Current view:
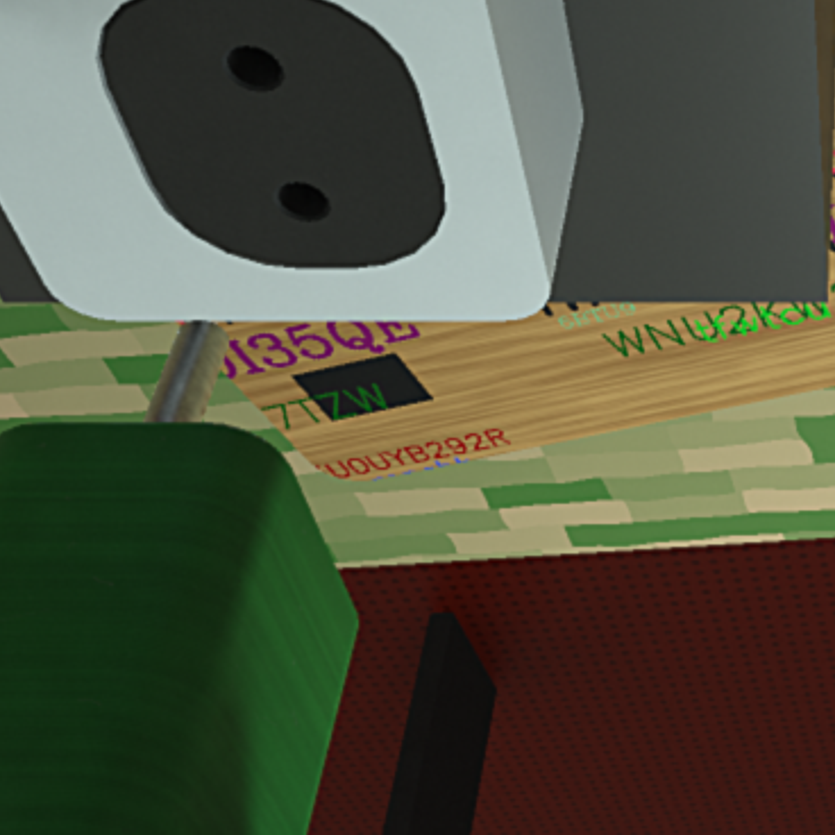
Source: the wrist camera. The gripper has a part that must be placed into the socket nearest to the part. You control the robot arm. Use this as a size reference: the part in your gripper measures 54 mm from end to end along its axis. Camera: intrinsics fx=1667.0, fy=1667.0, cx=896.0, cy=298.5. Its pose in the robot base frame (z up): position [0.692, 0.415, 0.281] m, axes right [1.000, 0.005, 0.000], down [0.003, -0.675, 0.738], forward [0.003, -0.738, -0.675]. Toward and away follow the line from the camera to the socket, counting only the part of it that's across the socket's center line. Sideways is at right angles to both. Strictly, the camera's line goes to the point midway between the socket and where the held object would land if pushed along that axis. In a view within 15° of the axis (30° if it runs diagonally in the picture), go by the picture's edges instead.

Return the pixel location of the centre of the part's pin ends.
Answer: (236, 399)
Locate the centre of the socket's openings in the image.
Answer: (278, 138)
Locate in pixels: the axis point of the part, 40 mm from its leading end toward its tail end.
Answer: (97, 803)
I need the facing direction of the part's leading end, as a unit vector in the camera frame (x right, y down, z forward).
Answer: [0.00, -0.74, 0.68]
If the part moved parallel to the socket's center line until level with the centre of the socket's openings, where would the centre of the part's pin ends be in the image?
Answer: (323, 147)
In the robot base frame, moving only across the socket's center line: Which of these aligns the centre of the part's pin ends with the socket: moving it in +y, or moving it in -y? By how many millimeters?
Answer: +y, 1.3 mm
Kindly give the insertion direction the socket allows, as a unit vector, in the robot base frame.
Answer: [0.00, 0.00, -1.00]
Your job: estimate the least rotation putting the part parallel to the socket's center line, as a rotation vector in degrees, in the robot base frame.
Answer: [0, 0, 0]
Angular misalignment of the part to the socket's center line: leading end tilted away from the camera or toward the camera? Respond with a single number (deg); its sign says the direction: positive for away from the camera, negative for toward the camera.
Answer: 0
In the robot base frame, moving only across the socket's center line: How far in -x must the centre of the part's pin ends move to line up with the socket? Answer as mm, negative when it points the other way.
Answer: +4.4
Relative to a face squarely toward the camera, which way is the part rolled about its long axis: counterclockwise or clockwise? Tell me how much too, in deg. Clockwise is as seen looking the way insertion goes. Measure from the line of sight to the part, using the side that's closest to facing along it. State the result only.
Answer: counterclockwise, 27 degrees
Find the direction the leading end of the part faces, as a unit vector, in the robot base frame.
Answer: [0.00, 0.00, -1.00]
